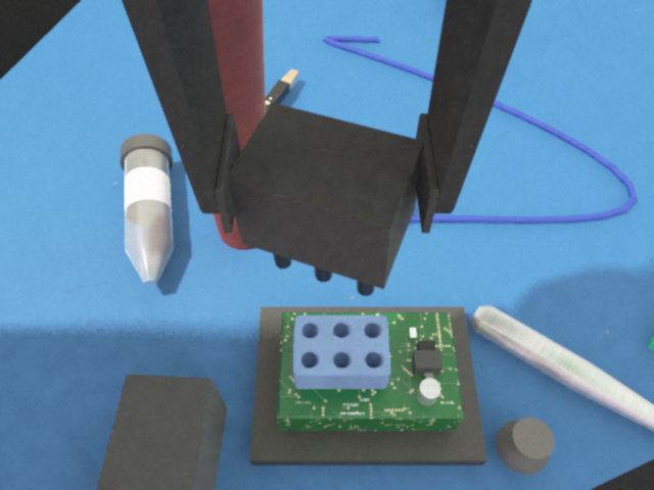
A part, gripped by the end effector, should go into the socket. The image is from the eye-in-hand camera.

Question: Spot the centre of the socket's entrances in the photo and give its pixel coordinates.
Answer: (341, 344)
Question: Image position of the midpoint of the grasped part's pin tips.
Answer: (331, 257)
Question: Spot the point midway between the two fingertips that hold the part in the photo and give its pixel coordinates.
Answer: (327, 194)
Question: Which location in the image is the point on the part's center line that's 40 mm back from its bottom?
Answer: (326, 159)
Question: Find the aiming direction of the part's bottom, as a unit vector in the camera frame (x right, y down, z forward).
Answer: [0.04, 0.54, 0.84]
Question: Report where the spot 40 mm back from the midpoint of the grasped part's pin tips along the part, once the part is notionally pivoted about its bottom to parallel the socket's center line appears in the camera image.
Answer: (333, 159)
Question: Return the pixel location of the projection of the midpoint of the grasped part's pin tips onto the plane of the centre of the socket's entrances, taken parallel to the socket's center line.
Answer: (330, 349)
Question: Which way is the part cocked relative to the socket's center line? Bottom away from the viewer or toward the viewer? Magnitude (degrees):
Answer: 0°
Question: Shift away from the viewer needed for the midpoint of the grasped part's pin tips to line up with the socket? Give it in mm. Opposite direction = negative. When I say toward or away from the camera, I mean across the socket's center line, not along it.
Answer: 2.1
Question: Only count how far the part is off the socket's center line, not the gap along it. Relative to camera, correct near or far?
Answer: Far
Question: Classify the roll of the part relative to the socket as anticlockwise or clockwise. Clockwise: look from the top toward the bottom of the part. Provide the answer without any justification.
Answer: clockwise
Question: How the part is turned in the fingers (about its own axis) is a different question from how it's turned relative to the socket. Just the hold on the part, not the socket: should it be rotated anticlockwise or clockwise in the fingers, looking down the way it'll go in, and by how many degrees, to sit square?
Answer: Anticlockwise, 22°
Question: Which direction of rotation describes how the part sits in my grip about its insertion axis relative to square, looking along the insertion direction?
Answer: Clockwise
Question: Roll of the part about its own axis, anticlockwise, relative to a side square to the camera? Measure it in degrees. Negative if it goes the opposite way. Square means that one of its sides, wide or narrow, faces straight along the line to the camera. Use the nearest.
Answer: -24
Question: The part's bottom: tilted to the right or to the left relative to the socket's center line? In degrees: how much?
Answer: right, 2°
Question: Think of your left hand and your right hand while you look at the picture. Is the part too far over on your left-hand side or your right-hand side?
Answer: It's too far over on the left-hand side.
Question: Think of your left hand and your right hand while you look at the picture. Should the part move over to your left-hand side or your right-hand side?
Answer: It should move over to the right-hand side.
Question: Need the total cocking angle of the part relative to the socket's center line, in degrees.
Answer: 2°
